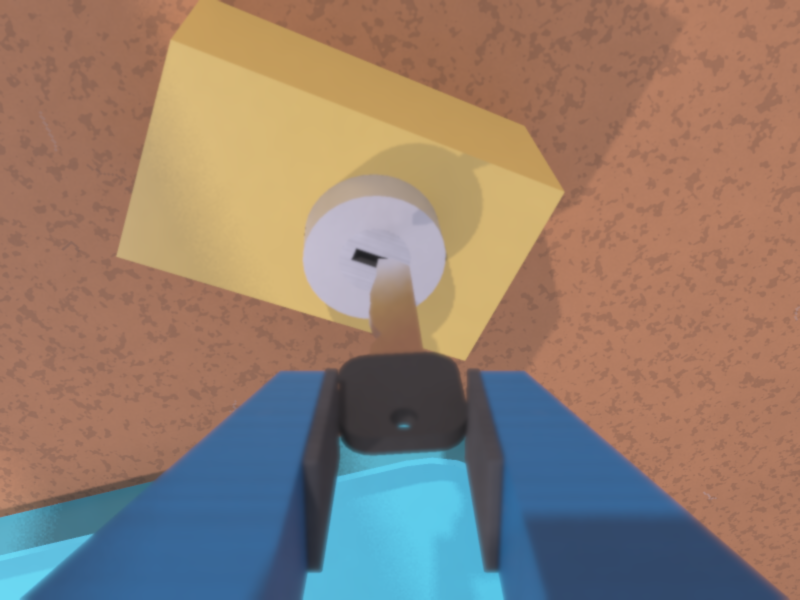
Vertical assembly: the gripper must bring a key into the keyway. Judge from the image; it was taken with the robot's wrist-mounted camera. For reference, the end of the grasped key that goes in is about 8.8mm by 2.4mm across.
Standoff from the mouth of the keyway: 8.1 mm
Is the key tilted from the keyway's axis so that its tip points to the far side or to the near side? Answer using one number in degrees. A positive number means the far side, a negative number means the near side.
0
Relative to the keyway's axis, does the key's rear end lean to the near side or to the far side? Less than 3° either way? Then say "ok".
ok
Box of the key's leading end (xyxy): [378, 258, 392, 269]
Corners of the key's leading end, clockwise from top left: x=378, y=259, x=392, y=258, x=392, y=269, x=379, y=269
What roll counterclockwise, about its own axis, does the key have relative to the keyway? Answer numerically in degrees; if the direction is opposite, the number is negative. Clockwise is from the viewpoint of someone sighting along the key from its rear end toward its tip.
24
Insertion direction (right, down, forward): [-0.07, -0.55, 0.83]
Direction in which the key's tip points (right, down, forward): [-0.07, -0.55, 0.83]
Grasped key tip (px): x=385, y=264
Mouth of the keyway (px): x=374, y=260
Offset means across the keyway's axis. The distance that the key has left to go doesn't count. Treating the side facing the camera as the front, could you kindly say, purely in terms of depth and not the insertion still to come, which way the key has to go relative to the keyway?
Toward the back
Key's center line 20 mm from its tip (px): x=392, y=323
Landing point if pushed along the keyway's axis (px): x=383, y=243
